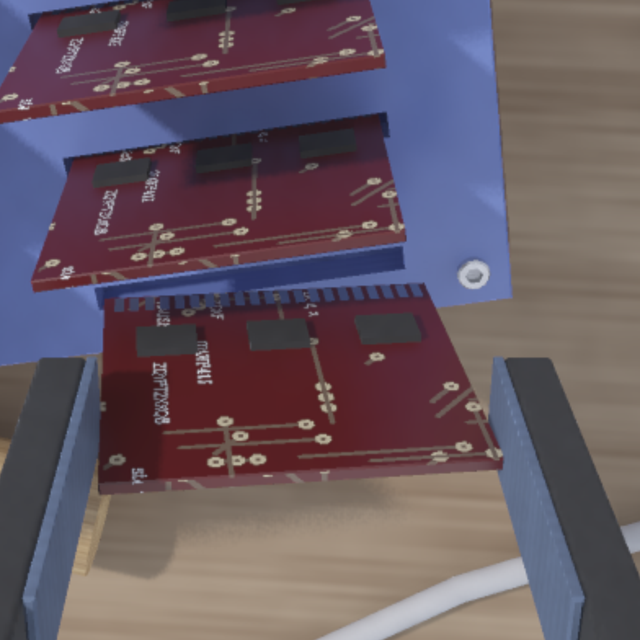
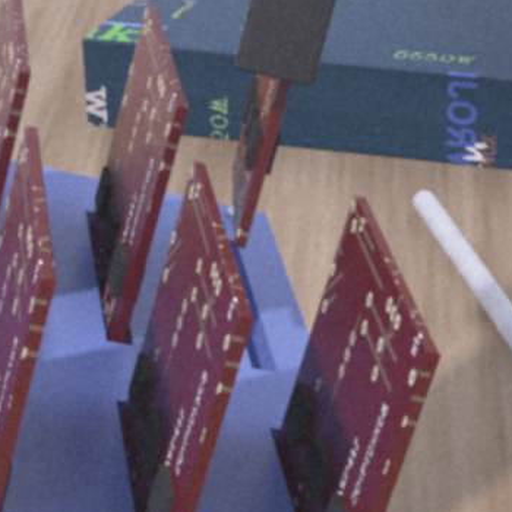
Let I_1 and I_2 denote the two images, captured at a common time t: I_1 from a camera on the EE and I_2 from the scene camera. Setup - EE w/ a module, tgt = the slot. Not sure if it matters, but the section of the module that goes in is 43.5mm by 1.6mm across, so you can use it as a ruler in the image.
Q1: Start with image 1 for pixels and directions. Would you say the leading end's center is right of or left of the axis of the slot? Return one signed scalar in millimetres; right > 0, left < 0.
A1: 2.4
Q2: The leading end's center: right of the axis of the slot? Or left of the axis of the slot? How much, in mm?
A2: Right, 2.4 mm
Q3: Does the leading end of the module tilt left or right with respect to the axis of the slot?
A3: Left
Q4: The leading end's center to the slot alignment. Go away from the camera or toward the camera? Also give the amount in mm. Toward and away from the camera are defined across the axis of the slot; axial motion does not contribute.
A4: Away, 4.6 mm
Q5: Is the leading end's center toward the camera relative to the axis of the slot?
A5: Yes
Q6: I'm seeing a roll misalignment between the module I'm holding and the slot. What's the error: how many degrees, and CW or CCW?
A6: 8.6° CW
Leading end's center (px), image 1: (266, 295)
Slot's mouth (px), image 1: (249, 278)
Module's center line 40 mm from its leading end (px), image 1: (303, 472)
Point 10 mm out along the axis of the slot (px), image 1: (248, 312)
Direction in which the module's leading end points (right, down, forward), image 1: [-0.10, -0.42, 0.90]
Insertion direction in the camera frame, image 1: [-0.01, -0.43, 0.90]
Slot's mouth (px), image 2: (243, 300)
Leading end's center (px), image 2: (237, 206)
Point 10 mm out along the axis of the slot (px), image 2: (261, 240)
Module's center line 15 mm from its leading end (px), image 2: (264, 110)
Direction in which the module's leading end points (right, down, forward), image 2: [-0.26, 0.90, 0.35]
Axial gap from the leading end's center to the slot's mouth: 13.4 mm
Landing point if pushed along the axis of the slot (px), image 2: (214, 286)
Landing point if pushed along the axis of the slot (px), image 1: (265, 250)
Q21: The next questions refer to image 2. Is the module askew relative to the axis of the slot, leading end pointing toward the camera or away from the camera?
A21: Toward
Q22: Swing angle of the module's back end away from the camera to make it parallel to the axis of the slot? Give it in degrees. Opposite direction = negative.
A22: -5.6
